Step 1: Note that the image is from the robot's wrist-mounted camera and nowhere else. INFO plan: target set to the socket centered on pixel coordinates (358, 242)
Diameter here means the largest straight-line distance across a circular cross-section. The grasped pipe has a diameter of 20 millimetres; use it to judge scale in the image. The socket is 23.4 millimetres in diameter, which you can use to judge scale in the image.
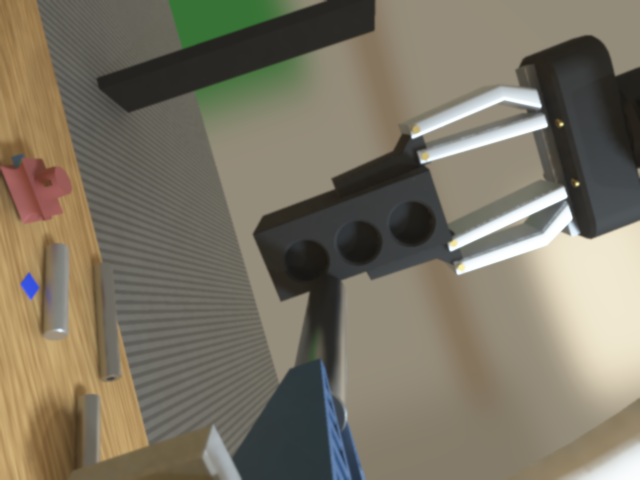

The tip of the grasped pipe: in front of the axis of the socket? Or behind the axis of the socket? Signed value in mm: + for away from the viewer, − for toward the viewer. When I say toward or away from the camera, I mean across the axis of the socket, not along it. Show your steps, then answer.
Tip at (327, 292), socket at (358, 242)
Gap along the axis ≈ 1.1 mm
Pushed straight in, it lands at (327, 292)
Its miss has a component of 46.8 px away from the viewer
Scale that way ≈ 1.77 px/mm
Offset = 46.8 / 1.77 = 26.4 mm
Final answer: +26.4

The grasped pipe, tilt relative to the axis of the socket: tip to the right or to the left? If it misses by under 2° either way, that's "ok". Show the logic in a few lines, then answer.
Tip at (327, 292)
50 mm back along its center line: (324, 326)
If it were straight, that would be at (327, 329)
The difference has a component of 2.9 px to the left
At about 2.18 px/mm, that's 2.9 / 2.18 = 1.3 mm
Its back end leans asin(1.3 / 50) = 1° that way, so its tip points to the right
Final answer: ok

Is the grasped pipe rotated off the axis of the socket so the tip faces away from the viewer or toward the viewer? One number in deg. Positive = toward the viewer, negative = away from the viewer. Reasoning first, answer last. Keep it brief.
If it were straight, the grasped pipe would be seen about 20° from end-on
It's seen about 18° from end-on
Its back end leans 20 - 18 = 2° toward the viewer, so its tip points away from the viewer
Final answer: -2
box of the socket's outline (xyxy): [336, 221, 379, 263]
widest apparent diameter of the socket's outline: 44 px
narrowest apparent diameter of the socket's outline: 42 px
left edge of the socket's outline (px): (336, 244)
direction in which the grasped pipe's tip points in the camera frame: [0.04, -0.22, 0.98]
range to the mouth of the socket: 29.7 cm
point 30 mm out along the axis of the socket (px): (361, 258)
